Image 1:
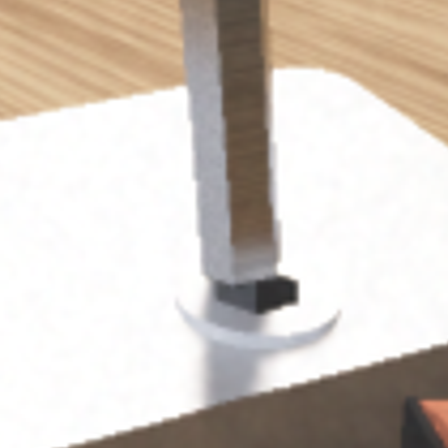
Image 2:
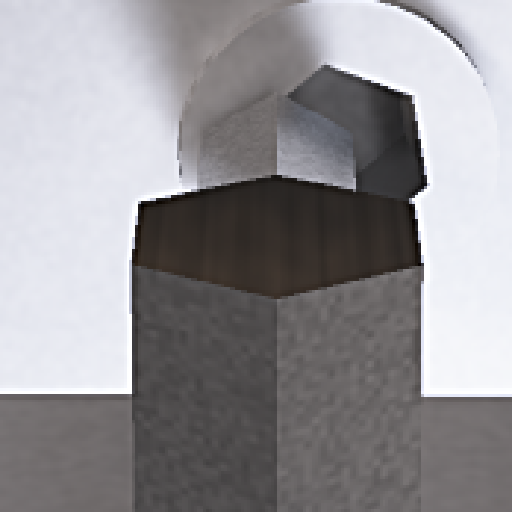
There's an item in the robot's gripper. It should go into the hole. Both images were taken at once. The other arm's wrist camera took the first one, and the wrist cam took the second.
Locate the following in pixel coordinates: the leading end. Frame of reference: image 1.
(241, 269)
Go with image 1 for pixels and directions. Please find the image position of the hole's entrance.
(258, 289)
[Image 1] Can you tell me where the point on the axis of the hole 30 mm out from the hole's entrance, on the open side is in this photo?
(277, 3)
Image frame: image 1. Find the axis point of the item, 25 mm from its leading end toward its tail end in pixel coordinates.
(226, 33)
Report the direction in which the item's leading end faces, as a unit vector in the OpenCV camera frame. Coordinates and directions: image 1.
[0.08, 0.92, 0.38]
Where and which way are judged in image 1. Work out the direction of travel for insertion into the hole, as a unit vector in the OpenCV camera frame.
[-0.03, 0.91, 0.41]
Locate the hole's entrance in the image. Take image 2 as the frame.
(340, 155)
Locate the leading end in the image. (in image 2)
(276, 170)
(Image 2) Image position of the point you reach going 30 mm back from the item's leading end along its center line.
(277, 434)
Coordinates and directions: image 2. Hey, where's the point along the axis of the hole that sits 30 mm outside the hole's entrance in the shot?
(404, 349)
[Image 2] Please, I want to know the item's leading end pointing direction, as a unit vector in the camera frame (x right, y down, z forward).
[0.02, -0.23, 0.97]
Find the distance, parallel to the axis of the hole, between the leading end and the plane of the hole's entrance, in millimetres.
0.5 mm
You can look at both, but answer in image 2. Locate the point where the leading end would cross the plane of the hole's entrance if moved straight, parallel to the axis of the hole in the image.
(276, 167)
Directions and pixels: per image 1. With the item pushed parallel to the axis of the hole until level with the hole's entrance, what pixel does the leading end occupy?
(241, 274)
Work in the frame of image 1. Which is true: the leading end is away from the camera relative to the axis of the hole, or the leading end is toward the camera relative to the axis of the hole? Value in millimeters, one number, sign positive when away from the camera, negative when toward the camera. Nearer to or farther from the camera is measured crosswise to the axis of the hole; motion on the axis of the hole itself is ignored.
2.8
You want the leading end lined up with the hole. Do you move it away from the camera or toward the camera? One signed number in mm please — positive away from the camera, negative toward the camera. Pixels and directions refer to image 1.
-2.8
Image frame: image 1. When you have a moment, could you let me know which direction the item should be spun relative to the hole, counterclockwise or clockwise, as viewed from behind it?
Counterclockwise
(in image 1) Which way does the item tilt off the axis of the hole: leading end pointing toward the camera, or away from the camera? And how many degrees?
toward, 1°
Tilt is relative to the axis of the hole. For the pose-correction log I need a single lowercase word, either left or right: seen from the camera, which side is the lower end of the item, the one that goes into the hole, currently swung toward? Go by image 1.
right
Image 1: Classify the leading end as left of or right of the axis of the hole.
left
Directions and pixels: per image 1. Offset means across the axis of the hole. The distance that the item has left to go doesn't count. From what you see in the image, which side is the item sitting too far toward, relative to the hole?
The left
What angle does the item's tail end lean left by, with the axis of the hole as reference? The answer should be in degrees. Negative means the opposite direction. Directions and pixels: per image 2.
5
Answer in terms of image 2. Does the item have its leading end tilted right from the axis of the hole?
yes
